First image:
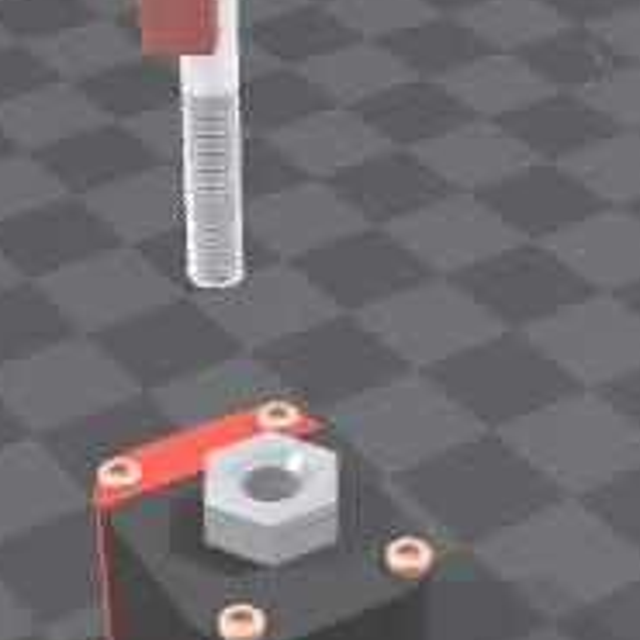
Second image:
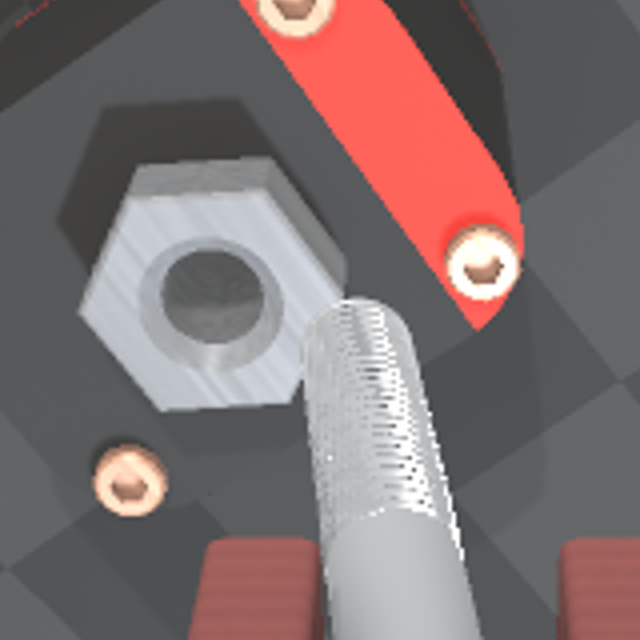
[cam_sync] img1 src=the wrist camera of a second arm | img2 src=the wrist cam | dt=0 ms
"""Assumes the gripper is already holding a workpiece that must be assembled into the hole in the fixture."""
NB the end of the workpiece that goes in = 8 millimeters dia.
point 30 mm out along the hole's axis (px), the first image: (265, 303)
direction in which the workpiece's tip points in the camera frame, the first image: [0.00, 0.85, 0.52]
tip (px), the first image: (216, 275)
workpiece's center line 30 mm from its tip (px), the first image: (209, 78)
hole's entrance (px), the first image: (270, 475)
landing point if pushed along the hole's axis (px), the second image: (363, 211)
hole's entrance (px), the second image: (210, 305)

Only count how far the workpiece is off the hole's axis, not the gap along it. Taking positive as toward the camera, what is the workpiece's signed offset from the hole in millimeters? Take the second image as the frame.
+10 mm

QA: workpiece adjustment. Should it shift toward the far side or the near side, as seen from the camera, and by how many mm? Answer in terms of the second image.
Far side, 10 mm
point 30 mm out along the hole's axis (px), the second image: (173, 482)

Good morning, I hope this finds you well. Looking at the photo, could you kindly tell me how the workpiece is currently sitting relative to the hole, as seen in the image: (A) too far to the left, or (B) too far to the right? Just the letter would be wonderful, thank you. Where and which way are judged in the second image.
B

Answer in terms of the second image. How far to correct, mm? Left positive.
11 mm
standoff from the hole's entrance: 26 mm
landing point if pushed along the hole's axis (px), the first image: (222, 420)
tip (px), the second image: (355, 348)
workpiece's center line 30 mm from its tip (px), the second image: (395, 574)
